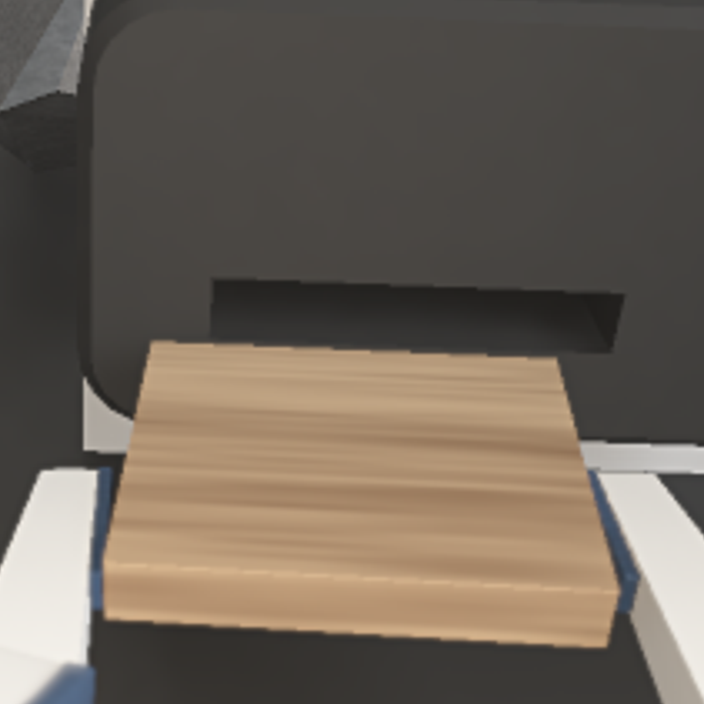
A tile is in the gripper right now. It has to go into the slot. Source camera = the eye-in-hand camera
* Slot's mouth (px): [414, 316]
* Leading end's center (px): [349, 374]
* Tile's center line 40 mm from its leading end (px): [354, 578]
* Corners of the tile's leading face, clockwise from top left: [152, 341], [556, 358], [547, 408], [152, 390]
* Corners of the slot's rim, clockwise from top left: [212, 277], [625, 293], [611, 354], [208, 339]
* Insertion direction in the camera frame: [0.01, -0.57, 0.82]
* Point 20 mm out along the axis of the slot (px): [439, 403]
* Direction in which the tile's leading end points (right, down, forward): [0.10, -0.56, 0.82]
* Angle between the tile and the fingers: 5 degrees
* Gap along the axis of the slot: 4 mm
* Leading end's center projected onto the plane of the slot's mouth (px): [346, 359]

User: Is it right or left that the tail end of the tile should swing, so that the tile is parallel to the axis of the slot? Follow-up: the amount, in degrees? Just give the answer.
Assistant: Right, 4 degrees

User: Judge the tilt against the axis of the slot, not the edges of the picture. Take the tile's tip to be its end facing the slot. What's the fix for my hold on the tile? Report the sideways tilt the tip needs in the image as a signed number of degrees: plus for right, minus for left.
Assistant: -4°

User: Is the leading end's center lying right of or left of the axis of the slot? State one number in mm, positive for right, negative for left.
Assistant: -9

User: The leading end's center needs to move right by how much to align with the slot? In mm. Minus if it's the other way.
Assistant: +9

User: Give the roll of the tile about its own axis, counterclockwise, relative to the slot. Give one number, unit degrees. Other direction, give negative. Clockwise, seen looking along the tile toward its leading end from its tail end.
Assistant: +2

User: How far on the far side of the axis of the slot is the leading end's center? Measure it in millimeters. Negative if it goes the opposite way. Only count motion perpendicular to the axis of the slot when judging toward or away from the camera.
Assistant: +3

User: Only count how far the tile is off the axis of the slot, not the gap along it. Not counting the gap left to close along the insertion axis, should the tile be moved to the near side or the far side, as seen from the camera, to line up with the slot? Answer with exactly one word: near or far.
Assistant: near
